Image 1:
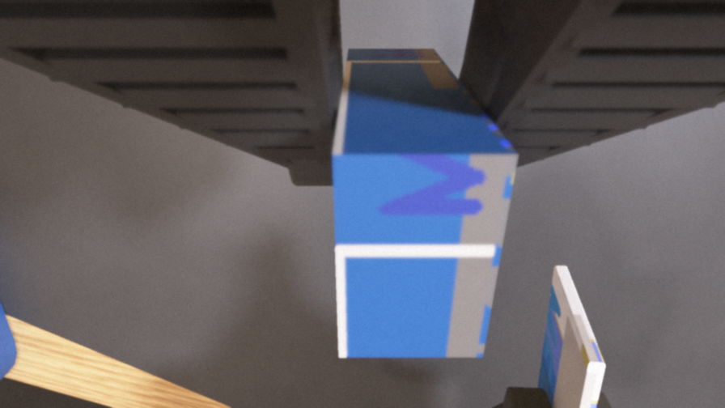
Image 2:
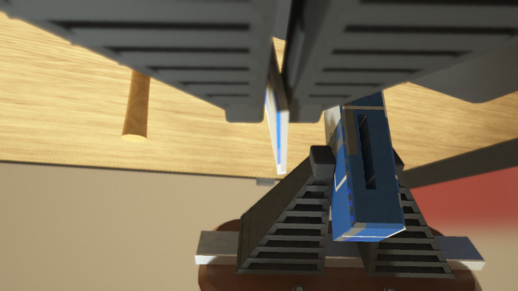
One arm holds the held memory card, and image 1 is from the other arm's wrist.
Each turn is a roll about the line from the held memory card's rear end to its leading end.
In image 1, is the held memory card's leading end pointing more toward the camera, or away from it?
Toward
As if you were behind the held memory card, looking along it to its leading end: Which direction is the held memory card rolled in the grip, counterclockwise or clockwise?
Counterclockwise
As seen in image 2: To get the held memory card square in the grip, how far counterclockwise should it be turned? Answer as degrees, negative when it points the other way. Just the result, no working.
-8
